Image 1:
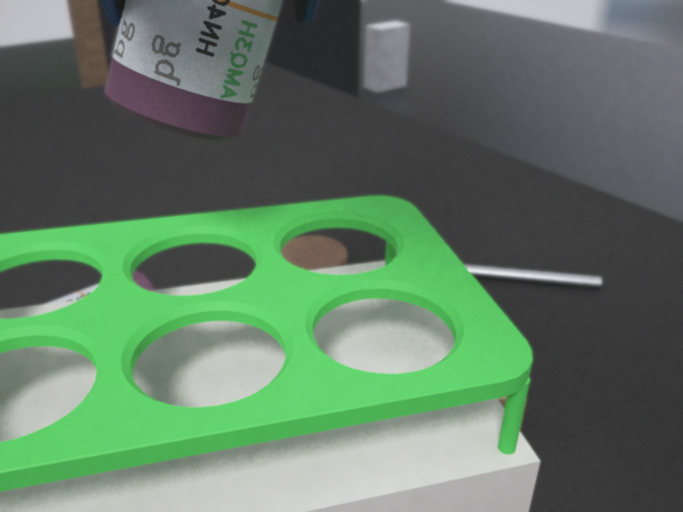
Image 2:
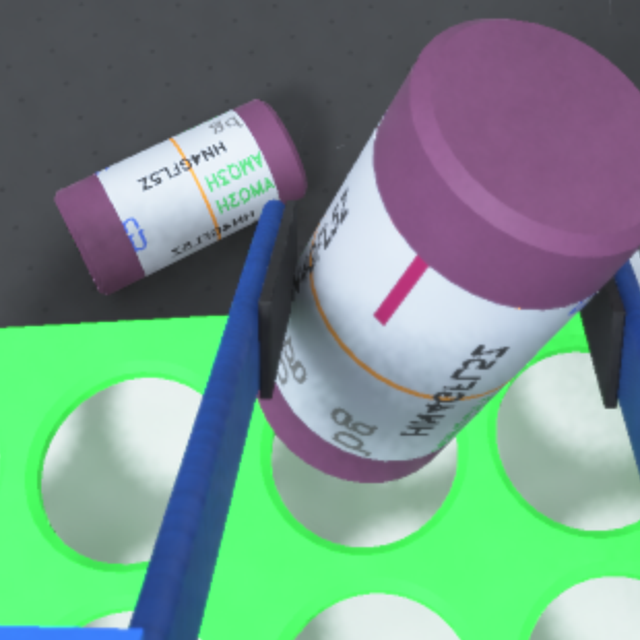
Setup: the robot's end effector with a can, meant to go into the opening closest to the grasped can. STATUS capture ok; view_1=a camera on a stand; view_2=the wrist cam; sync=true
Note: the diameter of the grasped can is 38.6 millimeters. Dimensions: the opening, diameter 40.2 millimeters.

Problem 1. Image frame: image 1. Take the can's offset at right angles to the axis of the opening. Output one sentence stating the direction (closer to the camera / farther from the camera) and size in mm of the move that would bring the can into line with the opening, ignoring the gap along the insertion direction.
Move it 3.1 mm farther from the camera.
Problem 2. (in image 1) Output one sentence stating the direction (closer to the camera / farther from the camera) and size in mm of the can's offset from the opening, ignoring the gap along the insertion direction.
The can is 3.1 mm closer to the camera.
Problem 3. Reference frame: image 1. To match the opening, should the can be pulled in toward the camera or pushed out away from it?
Pushed out
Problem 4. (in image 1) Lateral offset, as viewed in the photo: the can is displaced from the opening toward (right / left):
Left
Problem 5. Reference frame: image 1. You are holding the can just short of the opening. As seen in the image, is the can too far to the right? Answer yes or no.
No
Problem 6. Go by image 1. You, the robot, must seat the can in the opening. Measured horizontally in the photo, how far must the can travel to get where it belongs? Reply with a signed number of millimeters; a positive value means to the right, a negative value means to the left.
+1.2 mm
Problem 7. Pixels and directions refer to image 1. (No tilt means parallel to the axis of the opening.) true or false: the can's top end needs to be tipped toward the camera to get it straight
true
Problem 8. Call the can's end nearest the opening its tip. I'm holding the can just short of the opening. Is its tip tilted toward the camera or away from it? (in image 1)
Toward the camera.
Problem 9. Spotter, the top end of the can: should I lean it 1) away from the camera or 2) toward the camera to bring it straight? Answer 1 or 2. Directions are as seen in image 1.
2
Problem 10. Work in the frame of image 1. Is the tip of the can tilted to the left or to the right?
The tip is tilted to the left.
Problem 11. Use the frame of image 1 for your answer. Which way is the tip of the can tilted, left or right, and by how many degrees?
Left, 21 degrees
